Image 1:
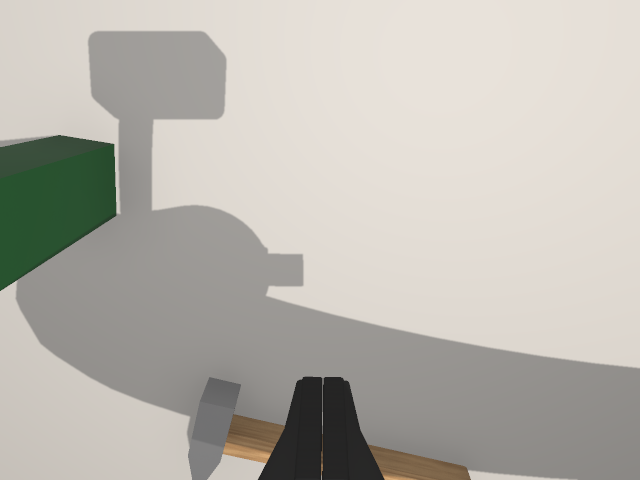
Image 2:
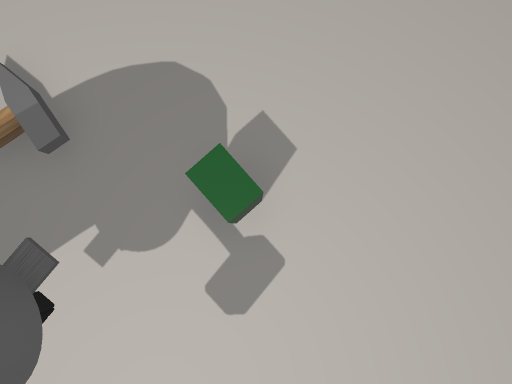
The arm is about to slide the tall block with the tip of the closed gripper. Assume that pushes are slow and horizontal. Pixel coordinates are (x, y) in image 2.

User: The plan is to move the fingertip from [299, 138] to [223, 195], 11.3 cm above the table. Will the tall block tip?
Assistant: Yes
